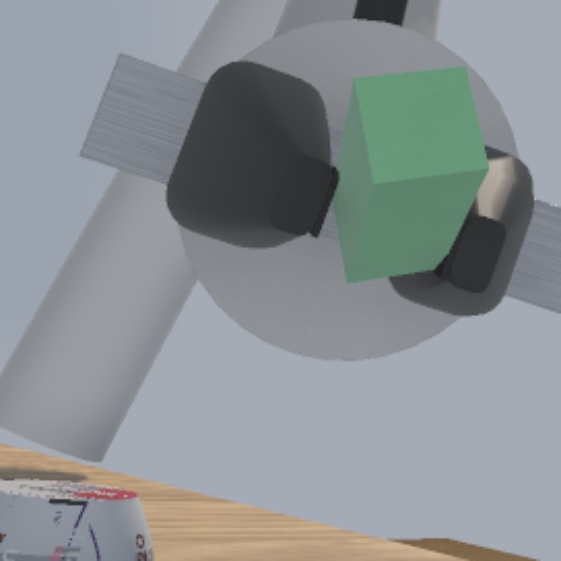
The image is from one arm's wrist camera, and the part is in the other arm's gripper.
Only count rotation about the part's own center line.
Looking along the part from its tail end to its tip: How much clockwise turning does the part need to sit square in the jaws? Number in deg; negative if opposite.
-26
